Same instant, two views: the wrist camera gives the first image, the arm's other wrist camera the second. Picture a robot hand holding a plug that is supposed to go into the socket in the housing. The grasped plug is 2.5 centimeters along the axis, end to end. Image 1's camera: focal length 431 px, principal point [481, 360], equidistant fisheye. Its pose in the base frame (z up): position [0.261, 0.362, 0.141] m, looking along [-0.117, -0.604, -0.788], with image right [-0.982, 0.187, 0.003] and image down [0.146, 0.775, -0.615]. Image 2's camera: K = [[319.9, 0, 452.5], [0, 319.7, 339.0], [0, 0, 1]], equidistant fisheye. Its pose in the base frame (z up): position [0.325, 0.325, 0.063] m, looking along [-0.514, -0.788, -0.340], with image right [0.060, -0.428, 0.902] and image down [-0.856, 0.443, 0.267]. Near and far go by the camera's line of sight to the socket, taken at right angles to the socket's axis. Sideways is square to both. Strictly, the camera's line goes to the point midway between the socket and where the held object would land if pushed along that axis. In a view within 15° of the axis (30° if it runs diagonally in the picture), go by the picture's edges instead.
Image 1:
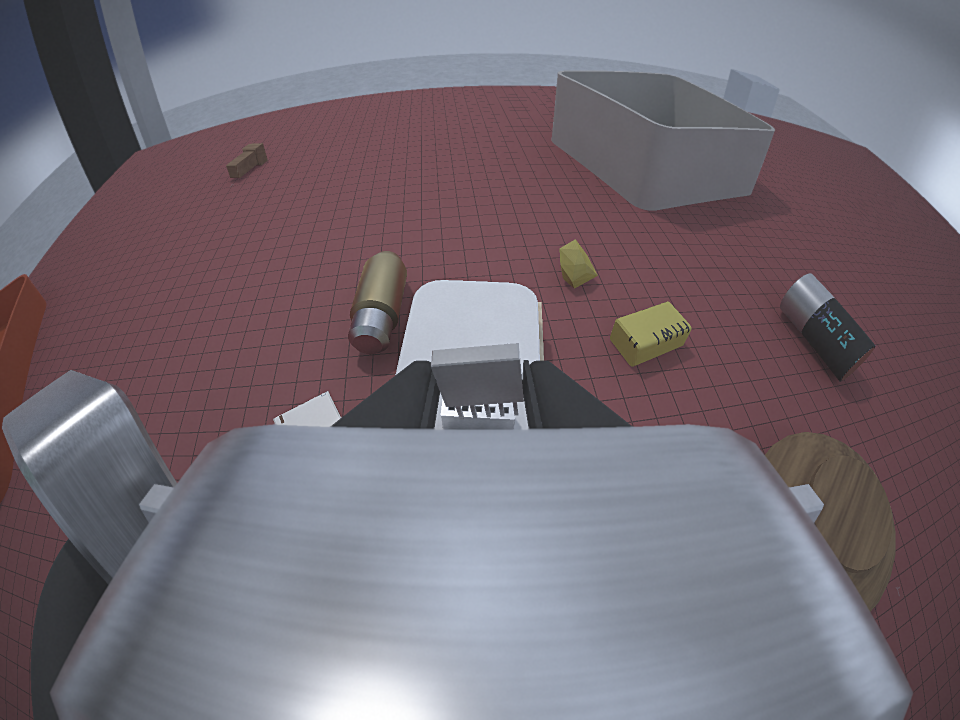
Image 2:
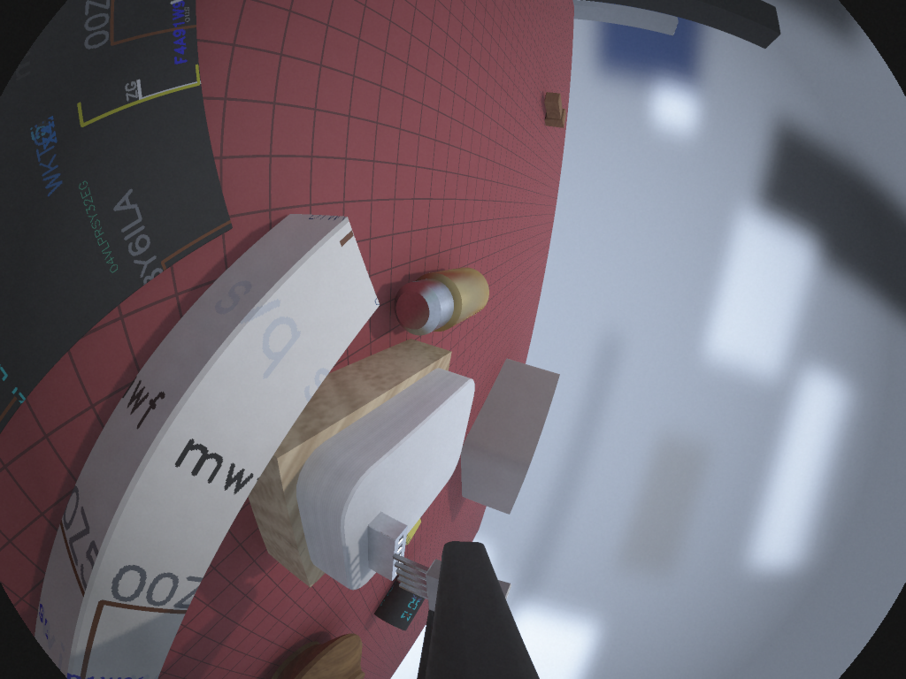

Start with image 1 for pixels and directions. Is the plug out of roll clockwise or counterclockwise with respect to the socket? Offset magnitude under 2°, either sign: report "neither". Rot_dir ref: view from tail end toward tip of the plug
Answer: counterclockwise
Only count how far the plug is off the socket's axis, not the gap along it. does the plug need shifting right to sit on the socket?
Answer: no
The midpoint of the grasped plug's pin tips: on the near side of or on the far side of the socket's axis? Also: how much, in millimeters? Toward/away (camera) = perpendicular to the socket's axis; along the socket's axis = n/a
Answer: near side, 2.7 mm
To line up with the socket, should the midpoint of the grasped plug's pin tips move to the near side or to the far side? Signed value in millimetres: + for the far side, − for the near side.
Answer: 2.7
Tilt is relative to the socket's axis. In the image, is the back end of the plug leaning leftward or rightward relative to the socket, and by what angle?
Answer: Leftward, 8°
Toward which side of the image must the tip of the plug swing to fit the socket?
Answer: Left
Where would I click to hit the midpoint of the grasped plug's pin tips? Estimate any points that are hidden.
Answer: [488, 415]
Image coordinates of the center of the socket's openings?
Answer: [478, 408]
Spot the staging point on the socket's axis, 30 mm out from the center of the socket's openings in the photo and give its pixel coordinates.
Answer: [477, 331]
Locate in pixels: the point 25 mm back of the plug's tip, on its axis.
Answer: [474, 354]
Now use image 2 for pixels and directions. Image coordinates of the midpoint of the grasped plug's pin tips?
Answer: [397, 571]
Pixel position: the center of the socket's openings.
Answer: [399, 555]
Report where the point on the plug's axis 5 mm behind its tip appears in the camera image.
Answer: [416, 579]
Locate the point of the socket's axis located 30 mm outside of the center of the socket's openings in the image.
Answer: [521, 607]
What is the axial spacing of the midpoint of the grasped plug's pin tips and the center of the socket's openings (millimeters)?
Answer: 1.2 mm
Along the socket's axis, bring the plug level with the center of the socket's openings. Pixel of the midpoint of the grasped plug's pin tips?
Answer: [392, 569]
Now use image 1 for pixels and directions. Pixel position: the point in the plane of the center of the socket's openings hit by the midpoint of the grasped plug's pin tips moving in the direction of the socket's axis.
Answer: [488, 418]
